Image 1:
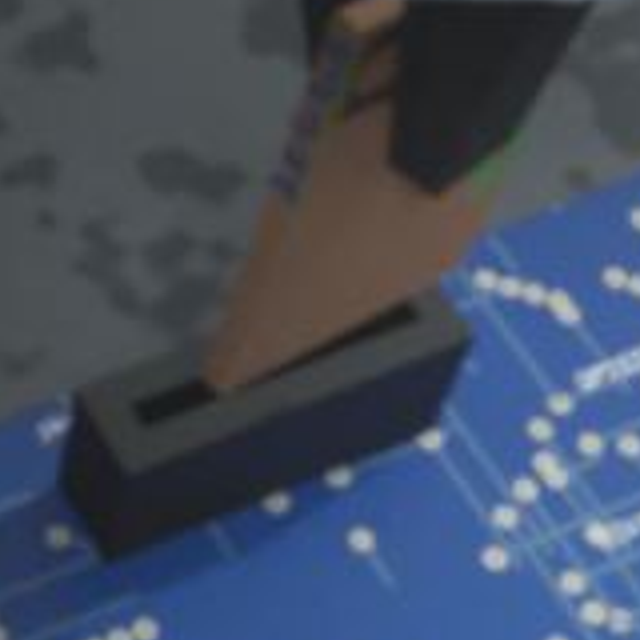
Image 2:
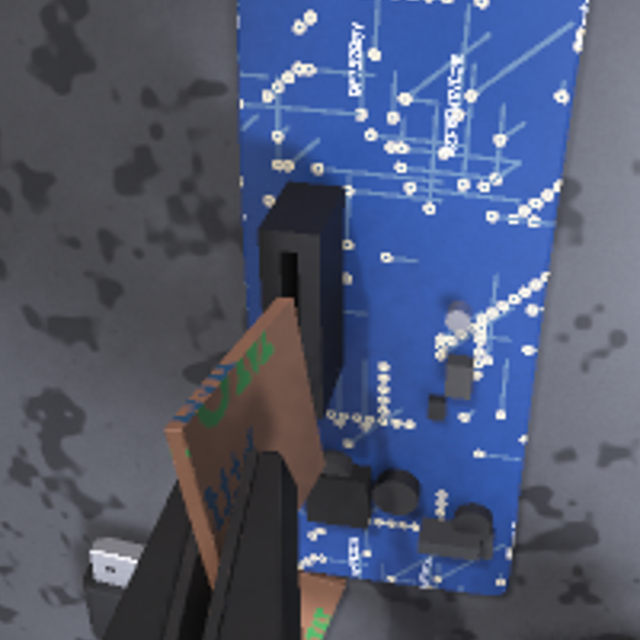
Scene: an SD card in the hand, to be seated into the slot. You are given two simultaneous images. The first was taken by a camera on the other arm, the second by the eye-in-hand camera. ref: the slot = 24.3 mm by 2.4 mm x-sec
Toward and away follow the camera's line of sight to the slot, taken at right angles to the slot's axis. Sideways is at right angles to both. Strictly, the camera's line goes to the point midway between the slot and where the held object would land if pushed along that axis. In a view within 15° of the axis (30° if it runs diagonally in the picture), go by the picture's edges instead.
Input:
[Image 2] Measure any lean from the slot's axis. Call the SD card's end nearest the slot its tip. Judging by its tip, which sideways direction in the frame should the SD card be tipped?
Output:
Left
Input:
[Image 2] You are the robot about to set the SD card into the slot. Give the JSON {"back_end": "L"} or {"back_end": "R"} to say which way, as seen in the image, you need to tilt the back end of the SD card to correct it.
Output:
{"back_end": "R"}
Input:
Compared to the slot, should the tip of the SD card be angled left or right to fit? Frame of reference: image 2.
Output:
Left.
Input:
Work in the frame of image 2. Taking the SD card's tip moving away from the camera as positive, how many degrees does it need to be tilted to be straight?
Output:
-6°
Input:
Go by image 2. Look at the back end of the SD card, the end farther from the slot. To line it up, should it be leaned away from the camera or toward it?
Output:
Away
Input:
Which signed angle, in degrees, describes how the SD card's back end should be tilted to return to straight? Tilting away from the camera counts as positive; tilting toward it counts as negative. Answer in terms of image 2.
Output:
+6°
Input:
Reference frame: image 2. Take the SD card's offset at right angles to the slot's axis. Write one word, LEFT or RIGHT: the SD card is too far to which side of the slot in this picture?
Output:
RIGHT
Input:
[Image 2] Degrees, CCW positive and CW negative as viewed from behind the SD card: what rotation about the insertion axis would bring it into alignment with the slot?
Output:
-11°
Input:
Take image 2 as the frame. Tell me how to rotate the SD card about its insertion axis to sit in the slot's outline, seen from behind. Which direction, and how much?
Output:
Clockwise, 11 degrees
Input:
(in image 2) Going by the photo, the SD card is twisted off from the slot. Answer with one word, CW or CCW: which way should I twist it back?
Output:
CW
